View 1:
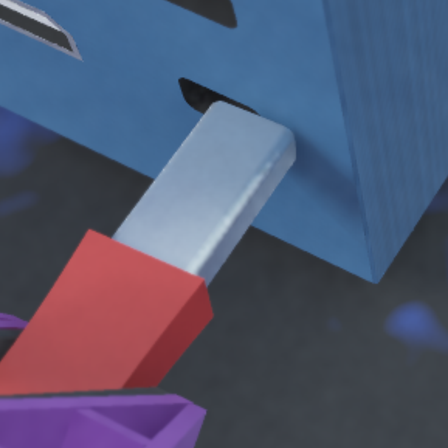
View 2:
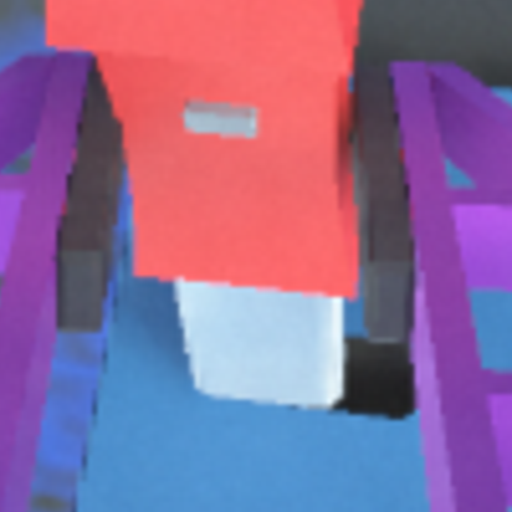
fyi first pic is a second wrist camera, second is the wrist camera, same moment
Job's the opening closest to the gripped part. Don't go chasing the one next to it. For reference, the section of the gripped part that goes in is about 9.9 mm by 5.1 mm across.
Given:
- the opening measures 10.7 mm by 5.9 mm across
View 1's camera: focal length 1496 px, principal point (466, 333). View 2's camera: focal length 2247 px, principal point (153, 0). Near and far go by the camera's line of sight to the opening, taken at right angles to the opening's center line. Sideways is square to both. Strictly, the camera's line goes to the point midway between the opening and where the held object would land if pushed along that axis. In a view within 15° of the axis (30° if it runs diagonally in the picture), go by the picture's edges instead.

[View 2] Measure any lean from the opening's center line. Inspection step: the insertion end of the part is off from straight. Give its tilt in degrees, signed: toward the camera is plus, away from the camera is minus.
-5°
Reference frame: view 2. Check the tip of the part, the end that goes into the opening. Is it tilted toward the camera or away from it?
Away from it
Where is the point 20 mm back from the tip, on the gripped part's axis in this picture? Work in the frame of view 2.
(252, 237)
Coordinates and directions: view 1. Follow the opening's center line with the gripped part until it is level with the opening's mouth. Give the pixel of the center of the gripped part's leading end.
(260, 122)
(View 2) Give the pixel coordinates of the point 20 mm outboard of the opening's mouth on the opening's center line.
(355, 218)
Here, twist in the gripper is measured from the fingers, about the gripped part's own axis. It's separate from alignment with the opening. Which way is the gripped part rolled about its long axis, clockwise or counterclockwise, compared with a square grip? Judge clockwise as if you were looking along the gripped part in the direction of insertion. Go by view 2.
clockwise
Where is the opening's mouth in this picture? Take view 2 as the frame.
(342, 372)
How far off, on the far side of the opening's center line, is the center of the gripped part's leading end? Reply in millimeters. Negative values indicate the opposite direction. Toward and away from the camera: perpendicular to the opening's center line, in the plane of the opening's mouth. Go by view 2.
-0.5
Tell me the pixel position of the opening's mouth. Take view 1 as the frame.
(222, 109)
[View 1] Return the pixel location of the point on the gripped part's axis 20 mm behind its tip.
(153, 271)
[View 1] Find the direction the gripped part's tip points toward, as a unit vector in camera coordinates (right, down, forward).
[0.44, -0.76, 0.48]
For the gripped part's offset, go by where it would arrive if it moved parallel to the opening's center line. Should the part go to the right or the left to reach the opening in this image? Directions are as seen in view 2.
The right
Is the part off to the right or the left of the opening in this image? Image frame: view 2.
The left
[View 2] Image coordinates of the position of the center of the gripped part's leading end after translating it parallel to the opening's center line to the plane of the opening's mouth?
(269, 374)
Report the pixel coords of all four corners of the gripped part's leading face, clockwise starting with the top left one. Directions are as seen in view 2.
(206, 327), (343, 342), (334, 409), (195, 393)
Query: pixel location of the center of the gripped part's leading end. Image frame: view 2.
(269, 368)
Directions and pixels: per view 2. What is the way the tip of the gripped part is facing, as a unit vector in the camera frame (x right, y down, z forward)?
[0.09, 0.53, 0.84]
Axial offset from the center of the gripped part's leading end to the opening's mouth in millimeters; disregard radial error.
0.9 mm
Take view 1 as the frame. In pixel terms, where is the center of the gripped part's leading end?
(256, 128)
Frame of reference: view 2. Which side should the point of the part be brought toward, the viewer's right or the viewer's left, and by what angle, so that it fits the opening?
The viewer's left, 3°
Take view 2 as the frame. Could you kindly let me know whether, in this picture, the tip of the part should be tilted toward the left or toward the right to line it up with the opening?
The tip should be tilted toward the left.
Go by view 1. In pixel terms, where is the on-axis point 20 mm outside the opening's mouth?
(115, 254)
